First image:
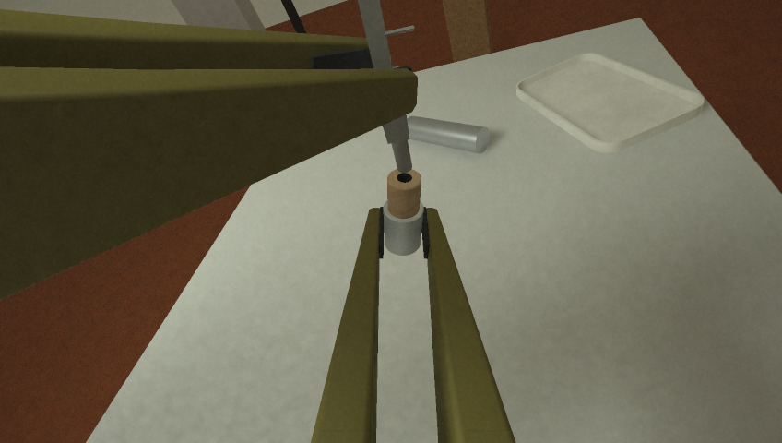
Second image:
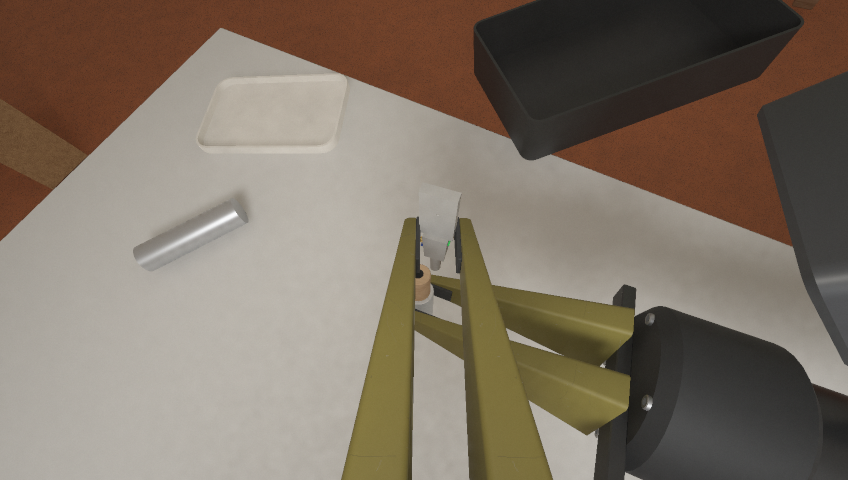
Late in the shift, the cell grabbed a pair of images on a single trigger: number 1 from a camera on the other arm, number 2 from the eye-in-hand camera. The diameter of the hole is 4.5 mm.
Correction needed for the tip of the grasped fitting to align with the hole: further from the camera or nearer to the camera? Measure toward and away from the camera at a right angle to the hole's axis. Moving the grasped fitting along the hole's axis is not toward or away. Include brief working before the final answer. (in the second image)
The second image: tip at (435, 266), hole at (418, 273)
The first image: tip at (404, 167), hole at (404, 177)
Let g be the gap along the axis, d the offset away from the second image's camera, and s the offset to the right in the second image
s ≈ 6.9 mm
In the second image it looks 2.8 mm out along the axis: 0.57 g + 0.82 d - 0.03 s = 2.8
In the first image it looks 0.0 mm across the axis (right is positive): 0.91 d + 0.41 s = 0.0
Solving: g = 9.7 mm, d = -3.1 mm
Answer: further
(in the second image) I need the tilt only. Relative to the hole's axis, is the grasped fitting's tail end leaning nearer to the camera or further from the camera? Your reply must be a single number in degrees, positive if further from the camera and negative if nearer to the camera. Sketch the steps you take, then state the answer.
If it were straight, the grasped fitting would be seen about 36° from end-on
It's seen about 25° from end-on
Its tail end leans 36 - 25 = 11° nearer to the camera, so its tip points further from the camera
Answer: -11
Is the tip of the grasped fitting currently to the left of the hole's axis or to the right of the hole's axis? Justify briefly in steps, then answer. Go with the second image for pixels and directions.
Tip at (435, 266), hole at (418, 273)
Gap along the axis ≈ 9.6 mm
Pushed straight in, it lands at (434, 280)
Its miss has a component of 16.6 px to the right
Scale that way ≈ 2.41 px/mm
Offset = 16.6 / 2.41 = 6.9 mm
Answer: right
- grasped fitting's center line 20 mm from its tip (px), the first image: (391, 105)
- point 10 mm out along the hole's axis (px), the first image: (405, 150)
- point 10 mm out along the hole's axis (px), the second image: (417, 259)
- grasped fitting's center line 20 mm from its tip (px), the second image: (436, 242)
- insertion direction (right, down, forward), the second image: [0.00, 0.64, 0.76]
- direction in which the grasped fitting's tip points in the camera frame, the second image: [0.00, 0.48, 0.88]
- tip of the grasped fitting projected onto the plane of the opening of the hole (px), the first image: (404, 193)
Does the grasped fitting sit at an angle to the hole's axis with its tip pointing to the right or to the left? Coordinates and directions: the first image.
right
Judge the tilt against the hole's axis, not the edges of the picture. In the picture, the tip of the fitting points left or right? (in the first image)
right
